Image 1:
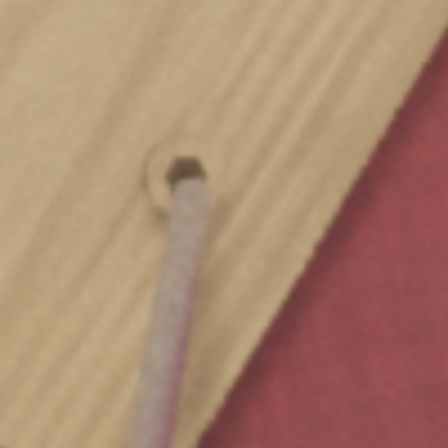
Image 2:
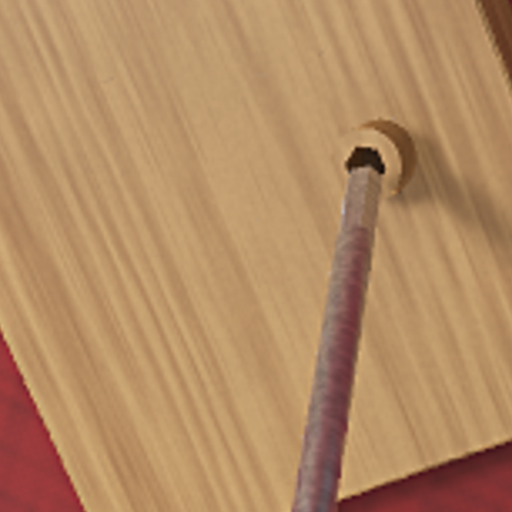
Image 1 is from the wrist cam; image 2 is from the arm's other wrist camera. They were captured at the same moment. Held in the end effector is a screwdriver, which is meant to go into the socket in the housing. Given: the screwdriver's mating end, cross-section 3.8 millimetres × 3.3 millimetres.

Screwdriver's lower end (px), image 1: (192, 193)
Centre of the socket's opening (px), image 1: (186, 177)
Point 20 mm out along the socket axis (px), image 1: (216, 190)
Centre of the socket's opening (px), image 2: (365, 167)
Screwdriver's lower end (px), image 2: (364, 180)
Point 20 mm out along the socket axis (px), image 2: (291, 208)
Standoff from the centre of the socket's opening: 3.4 mm
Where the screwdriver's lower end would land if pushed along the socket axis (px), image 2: (376, 173)
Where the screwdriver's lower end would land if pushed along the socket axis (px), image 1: (188, 191)
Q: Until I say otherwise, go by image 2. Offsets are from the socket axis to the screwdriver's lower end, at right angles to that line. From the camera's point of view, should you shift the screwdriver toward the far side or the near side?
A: The far side
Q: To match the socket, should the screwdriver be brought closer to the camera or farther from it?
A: Farther
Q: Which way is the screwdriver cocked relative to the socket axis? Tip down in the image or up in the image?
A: Up
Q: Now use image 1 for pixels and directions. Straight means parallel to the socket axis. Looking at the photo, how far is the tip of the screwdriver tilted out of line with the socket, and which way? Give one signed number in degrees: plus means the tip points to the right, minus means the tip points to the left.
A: 11°
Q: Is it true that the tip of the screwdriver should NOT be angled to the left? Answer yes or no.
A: no
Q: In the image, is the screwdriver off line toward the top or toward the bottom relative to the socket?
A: Toward the bottom
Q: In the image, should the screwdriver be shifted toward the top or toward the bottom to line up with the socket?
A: Toward the top
